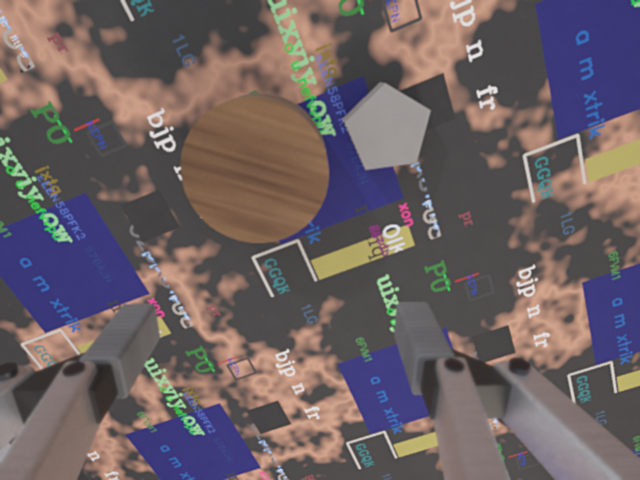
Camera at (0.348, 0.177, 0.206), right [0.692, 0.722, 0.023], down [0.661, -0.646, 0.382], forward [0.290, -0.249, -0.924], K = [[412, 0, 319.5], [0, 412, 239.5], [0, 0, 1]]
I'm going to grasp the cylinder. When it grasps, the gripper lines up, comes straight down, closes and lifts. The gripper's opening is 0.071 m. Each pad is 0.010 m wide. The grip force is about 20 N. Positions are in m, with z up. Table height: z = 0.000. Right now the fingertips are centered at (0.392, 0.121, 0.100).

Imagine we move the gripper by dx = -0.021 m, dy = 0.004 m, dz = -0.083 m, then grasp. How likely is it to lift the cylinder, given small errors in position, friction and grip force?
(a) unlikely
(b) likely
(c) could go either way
b

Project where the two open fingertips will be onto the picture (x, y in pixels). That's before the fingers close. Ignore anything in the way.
(188, 189) and (339, 189)
